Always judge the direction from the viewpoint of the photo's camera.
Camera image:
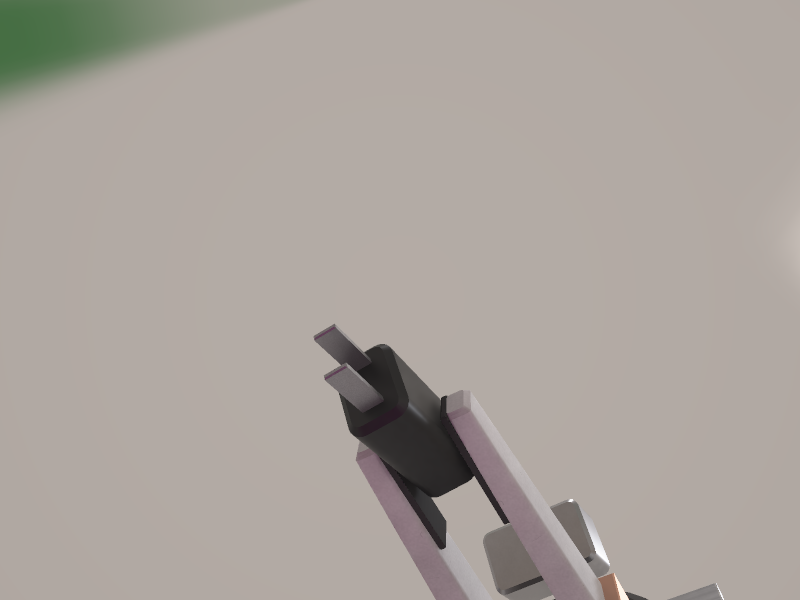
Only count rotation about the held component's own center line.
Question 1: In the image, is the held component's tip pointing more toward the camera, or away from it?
Toward
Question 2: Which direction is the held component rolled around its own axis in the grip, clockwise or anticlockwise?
Anticlockwise
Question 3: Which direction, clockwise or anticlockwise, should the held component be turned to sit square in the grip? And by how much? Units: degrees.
6° clockwise
